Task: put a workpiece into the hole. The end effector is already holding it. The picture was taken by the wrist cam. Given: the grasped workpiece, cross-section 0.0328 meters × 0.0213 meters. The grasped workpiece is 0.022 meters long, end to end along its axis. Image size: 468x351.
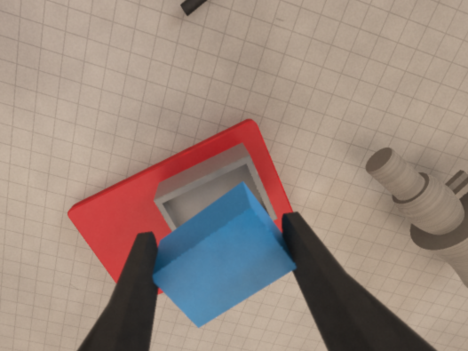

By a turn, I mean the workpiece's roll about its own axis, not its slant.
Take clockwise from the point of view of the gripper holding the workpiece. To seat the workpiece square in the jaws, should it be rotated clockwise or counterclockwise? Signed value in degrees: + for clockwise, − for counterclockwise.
30
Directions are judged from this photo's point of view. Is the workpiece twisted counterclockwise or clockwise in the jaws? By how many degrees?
counterclockwise, 30°
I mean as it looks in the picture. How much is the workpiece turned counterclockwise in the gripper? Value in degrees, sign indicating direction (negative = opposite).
30
